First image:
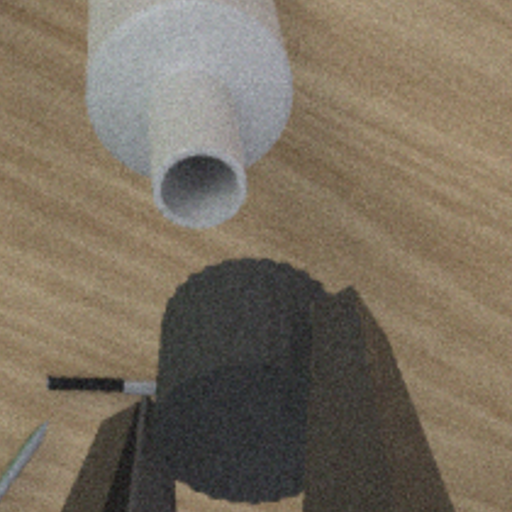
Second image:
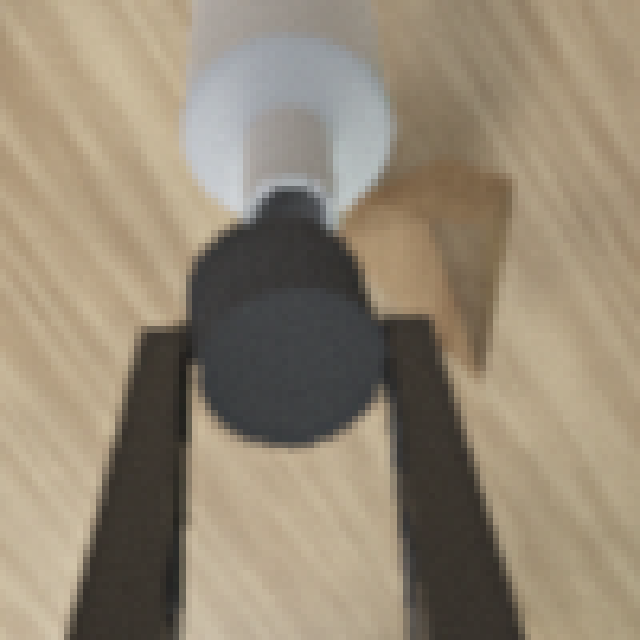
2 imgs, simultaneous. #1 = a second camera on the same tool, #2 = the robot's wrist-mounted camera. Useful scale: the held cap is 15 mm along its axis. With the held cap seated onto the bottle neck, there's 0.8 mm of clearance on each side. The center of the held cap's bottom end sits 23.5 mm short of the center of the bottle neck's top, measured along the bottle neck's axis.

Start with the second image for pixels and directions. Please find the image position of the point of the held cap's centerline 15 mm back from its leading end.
(293, 369)
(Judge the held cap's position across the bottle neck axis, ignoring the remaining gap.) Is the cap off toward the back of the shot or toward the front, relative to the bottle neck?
Toward the front
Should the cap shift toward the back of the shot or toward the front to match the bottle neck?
Toward the back
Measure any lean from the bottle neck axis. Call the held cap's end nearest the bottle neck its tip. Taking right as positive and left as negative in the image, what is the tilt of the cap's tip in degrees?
-6°
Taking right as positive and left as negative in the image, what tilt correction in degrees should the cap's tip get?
6°
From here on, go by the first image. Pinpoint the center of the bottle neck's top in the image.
(199, 189)
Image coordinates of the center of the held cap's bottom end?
(251, 328)
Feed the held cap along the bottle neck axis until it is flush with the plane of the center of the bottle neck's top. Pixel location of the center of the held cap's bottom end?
(234, 207)
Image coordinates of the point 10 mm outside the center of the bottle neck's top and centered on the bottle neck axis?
(204, 236)
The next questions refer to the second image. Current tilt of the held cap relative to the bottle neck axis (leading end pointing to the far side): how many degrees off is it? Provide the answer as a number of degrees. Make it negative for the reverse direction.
1
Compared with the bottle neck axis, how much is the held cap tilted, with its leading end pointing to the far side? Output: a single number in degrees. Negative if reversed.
1
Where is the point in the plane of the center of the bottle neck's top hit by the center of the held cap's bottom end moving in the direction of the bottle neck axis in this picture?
(272, 186)
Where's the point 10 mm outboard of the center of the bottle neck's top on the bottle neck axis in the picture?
(292, 261)
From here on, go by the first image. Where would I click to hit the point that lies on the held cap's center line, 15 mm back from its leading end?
(250, 433)
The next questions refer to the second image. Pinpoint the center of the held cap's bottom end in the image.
(274, 291)
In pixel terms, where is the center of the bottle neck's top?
(290, 219)
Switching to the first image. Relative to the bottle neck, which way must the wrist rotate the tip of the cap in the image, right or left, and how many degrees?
Left, 5 degrees
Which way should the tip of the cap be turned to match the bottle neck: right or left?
Left
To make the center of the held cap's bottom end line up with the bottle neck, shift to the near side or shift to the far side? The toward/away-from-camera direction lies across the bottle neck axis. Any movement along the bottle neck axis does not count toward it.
near side
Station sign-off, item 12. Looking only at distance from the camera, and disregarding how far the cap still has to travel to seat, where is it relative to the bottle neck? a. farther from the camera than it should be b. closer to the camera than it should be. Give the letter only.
a
